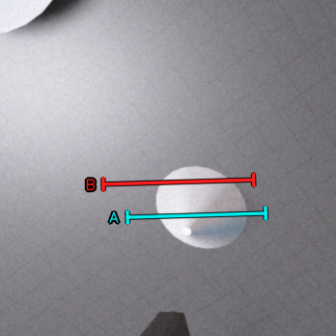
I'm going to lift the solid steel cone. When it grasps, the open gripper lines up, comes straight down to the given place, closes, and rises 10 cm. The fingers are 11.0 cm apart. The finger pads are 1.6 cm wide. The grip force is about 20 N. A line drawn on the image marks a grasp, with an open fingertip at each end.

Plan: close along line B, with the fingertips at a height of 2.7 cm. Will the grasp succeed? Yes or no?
No
